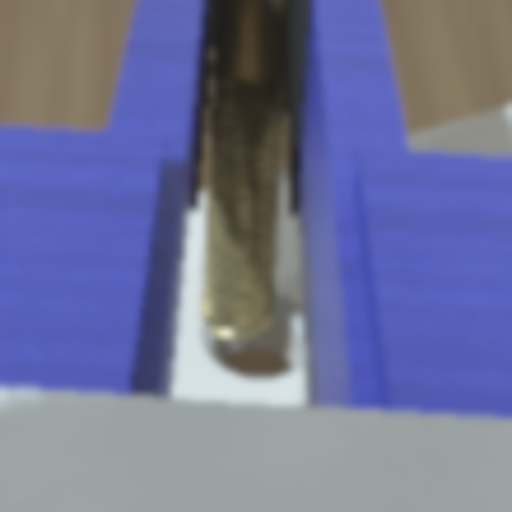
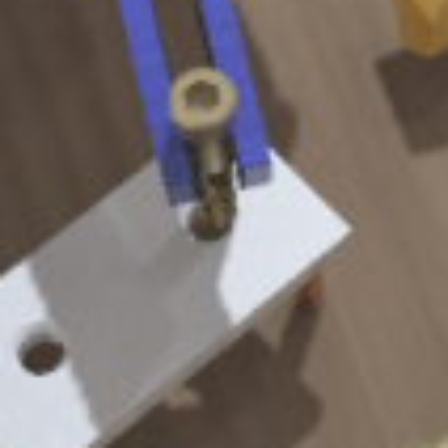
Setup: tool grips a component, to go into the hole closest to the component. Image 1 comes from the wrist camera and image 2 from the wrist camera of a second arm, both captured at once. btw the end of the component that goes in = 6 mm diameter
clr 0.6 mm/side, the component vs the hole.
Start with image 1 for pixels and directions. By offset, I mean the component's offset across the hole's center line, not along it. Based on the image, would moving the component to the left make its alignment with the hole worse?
Yes
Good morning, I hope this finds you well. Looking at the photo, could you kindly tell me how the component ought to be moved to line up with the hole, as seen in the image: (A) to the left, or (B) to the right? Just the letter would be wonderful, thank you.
B
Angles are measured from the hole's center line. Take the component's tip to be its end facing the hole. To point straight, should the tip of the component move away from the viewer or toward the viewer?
away
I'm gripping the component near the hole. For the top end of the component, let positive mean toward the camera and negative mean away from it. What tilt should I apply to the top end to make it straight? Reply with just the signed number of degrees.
6.0
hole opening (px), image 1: [259, 334]
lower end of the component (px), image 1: [236, 315]
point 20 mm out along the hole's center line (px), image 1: [275, 125]
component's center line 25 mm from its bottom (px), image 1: [251, 30]
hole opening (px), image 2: [208, 217]
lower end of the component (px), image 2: [219, 210]
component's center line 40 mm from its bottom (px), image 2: [203, 107]
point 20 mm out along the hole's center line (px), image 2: [194, 157]
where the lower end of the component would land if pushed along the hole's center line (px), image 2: [220, 215]
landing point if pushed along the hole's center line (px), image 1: [235, 332]
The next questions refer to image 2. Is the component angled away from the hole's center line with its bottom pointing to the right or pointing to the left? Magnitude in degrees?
left, 1.0 deg
